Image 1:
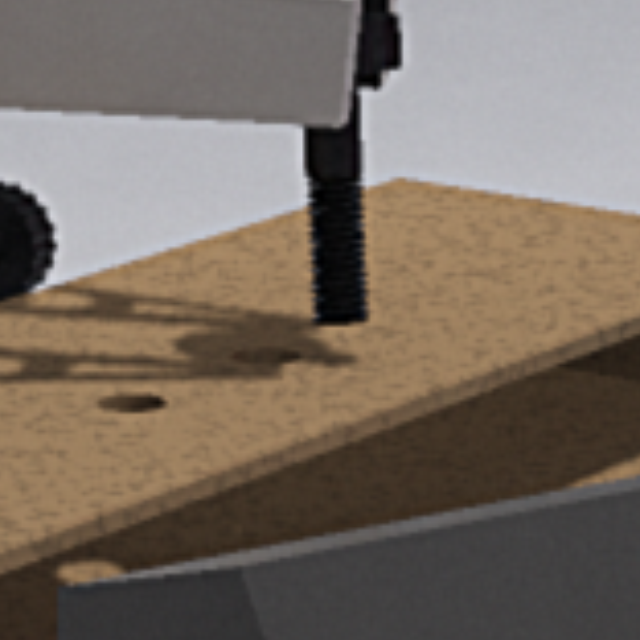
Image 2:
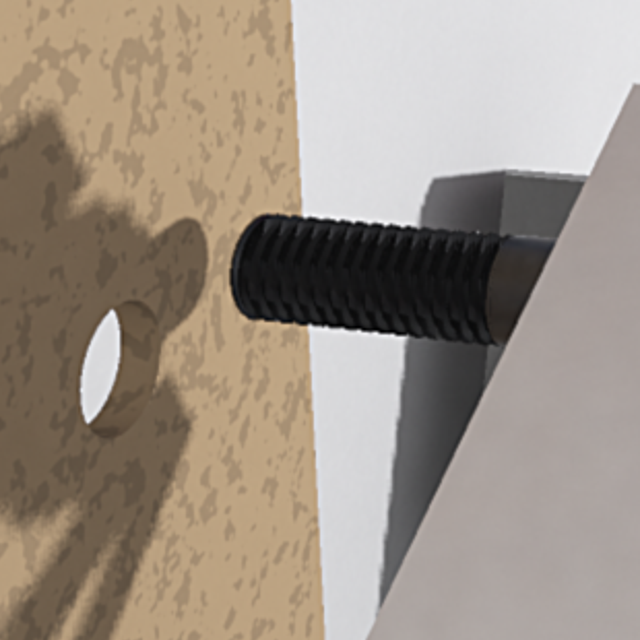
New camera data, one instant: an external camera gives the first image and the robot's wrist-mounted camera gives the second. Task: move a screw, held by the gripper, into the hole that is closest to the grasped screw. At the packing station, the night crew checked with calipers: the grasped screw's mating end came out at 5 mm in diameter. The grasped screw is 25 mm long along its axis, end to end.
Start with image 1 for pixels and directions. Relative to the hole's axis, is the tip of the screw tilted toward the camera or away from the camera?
toward
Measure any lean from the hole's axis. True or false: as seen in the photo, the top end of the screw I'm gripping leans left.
True
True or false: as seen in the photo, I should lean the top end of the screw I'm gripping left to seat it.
False
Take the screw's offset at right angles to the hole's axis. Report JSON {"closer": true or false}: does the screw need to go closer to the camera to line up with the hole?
{"closer": false}
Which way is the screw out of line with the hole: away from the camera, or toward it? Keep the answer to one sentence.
It is out of line toward the camera.
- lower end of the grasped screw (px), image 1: [341, 321]
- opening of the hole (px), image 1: [266, 356]
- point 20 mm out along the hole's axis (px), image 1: [266, 120]
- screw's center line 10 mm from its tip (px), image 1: [335, 201]
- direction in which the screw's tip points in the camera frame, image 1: [0.06, 0.99, 0.14]
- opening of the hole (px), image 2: [122, 368]
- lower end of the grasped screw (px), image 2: [259, 265]
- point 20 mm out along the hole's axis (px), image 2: [580, 419]
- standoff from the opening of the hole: 3.3 mm
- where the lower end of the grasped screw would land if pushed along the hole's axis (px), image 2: [190, 259]
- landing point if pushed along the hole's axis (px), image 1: [340, 360]
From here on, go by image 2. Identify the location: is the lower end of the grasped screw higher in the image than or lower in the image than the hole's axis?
higher
